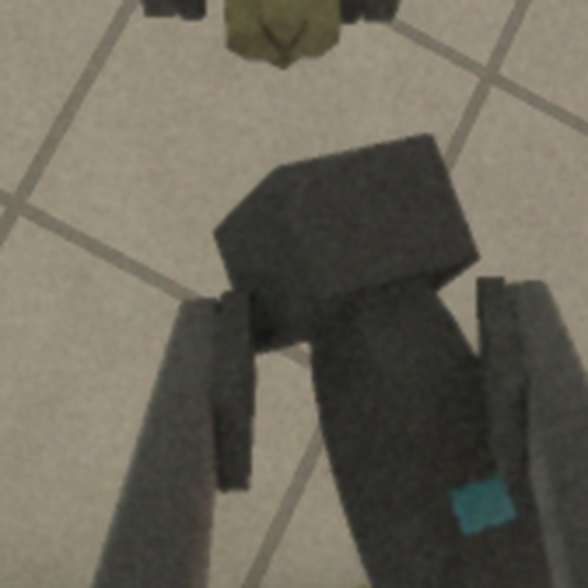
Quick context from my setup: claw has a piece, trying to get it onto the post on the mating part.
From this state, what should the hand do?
Tilt the piece's rear end 15° left, pivoting on its leading end. Turn it 21° counterclockwise, as seen from its rear end. Move the piece 1.7 mm left and 6.2 mm closer to the camera. Then slide it straight on.
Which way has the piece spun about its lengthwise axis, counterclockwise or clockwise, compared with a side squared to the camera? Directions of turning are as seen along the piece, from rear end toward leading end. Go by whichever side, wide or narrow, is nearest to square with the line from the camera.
Clockwise
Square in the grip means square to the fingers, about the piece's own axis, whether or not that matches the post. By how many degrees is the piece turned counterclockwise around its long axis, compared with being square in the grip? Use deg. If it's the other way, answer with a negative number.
-25
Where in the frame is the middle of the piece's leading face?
[320, 181]
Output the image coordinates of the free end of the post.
[284, 58]
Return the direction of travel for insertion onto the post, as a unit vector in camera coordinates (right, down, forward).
[-0.08, -0.93, 0.35]
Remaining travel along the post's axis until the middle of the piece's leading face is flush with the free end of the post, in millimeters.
6.7 mm
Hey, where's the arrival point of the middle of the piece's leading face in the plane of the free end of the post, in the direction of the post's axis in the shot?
[313, 86]
